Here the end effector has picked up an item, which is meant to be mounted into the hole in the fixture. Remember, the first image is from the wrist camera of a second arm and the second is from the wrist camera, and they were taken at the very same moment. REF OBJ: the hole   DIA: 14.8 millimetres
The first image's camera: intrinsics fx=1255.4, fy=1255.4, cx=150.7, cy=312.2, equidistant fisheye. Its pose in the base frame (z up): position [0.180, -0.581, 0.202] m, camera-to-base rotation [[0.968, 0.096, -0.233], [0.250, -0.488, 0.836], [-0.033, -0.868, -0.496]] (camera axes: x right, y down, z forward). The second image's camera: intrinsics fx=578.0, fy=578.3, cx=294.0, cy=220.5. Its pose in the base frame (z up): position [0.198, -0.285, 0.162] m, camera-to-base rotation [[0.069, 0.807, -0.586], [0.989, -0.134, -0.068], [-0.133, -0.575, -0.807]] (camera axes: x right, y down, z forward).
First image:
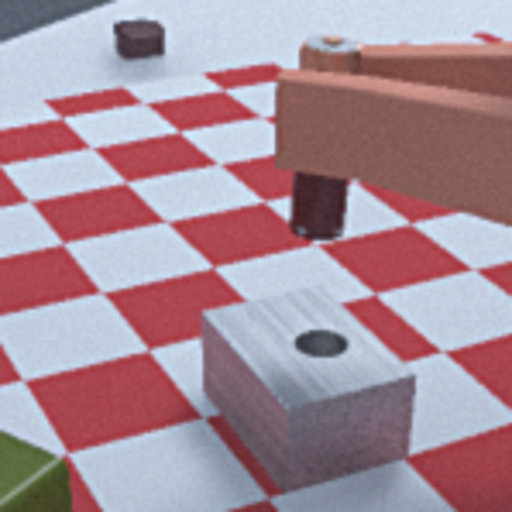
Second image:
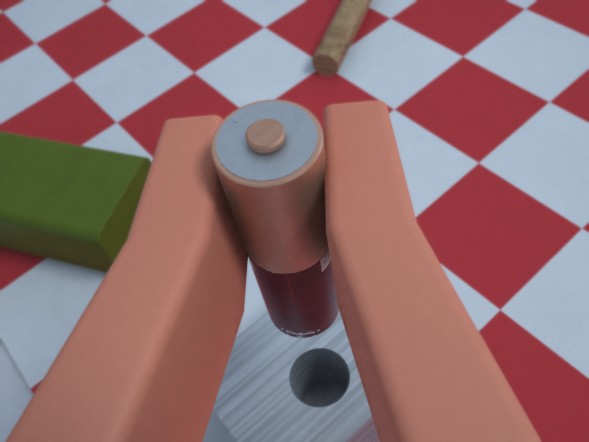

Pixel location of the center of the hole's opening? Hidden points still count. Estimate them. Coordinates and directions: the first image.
[321, 343]
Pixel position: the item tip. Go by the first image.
[316, 230]
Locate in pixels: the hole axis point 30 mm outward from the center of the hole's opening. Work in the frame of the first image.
[325, 243]
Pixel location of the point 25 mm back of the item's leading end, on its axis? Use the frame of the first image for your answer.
[324, 139]
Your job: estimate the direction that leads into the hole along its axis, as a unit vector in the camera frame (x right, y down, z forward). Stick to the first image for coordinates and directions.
[0.03, 0.87, 0.50]
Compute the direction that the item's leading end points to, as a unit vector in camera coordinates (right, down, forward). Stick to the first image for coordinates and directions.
[-0.02, 0.87, 0.49]
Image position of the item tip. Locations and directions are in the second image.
[303, 304]
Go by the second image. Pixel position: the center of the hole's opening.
[319, 376]
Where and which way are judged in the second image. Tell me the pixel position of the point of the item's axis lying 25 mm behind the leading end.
[289, 240]
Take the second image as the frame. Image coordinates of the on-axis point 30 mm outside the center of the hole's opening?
[304, 323]
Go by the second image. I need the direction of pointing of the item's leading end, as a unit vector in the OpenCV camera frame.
[0.11, 0.53, 0.84]
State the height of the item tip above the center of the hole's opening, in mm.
33.4
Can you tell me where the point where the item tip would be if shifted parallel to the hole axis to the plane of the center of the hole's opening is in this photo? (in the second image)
[320, 366]
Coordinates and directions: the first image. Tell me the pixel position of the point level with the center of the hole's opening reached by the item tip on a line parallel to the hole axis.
[312, 341]
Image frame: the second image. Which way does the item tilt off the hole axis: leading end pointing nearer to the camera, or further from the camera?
further
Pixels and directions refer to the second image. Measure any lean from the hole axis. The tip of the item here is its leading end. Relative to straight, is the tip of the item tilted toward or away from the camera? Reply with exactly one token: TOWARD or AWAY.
AWAY
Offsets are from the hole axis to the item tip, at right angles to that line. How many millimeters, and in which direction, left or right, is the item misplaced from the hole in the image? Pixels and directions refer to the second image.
0.8 mm, right
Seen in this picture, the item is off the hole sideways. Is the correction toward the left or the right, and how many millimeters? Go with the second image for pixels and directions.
Toward the left, 0.8 mm
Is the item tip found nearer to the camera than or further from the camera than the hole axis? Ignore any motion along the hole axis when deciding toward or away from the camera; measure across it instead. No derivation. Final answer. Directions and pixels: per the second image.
further
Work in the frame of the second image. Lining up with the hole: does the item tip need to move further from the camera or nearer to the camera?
nearer
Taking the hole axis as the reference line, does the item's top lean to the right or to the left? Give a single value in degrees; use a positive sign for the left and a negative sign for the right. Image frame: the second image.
-1
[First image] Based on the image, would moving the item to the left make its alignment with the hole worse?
Yes
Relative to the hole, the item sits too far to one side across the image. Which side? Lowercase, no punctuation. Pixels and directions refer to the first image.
left
